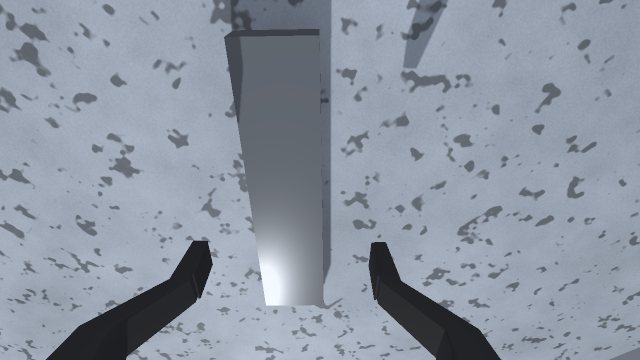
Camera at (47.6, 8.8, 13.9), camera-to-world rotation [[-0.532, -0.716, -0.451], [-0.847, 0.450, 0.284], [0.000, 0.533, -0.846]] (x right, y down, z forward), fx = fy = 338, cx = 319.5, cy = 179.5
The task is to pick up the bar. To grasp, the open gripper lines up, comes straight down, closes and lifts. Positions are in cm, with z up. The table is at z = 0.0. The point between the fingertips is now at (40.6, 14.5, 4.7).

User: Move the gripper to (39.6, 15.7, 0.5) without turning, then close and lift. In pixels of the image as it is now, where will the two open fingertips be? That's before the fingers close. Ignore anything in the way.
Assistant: (229, 213) and (347, 214)

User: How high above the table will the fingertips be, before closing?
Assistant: 0.5 cm

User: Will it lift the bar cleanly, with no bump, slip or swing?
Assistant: Yes
